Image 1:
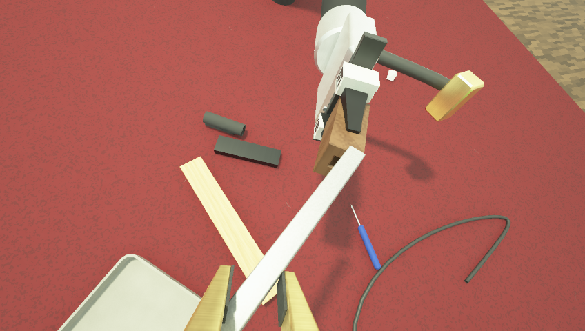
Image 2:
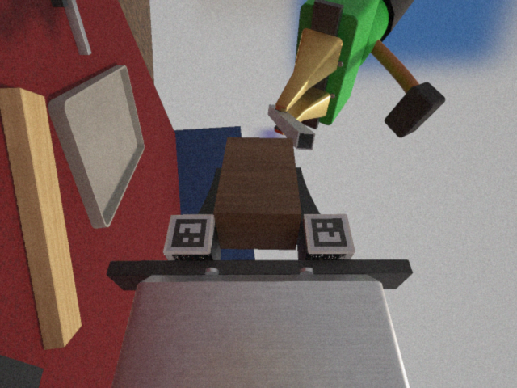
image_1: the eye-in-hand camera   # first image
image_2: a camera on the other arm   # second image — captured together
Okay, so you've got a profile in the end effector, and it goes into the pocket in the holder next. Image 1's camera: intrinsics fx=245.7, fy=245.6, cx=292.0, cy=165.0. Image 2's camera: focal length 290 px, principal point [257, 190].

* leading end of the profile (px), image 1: [355, 154]
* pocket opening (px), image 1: [339, 164]
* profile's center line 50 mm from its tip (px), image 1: [306, 220]
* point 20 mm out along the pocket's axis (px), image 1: [334, 188]
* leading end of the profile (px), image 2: [305, 141]
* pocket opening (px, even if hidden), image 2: [262, 153]
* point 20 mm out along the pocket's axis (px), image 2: [263, 133]
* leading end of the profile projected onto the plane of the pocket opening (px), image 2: [307, 151]
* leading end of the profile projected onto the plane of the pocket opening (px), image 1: [356, 142]
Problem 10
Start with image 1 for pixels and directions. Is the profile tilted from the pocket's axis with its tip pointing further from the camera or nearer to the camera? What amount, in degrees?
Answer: nearer, 0.8°
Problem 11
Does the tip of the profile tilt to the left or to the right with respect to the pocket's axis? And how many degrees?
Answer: right, 21.0°
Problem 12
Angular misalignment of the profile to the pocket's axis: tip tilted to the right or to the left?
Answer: right
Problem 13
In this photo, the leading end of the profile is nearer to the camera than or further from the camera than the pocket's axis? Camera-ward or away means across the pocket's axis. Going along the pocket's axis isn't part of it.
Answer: nearer
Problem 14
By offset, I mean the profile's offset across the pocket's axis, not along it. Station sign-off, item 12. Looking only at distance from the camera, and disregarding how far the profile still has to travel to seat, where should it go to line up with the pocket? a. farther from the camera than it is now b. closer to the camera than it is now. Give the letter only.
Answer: a
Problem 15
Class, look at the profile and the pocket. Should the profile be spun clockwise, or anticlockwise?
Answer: clockwise
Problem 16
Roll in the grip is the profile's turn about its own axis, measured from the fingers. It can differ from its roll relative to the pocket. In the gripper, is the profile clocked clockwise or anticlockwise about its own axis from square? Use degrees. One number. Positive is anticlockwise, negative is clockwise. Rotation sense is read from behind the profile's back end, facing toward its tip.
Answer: 10.9
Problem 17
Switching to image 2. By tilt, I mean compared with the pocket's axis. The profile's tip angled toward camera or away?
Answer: toward
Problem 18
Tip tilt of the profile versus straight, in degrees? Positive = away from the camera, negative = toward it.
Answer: -19.0°
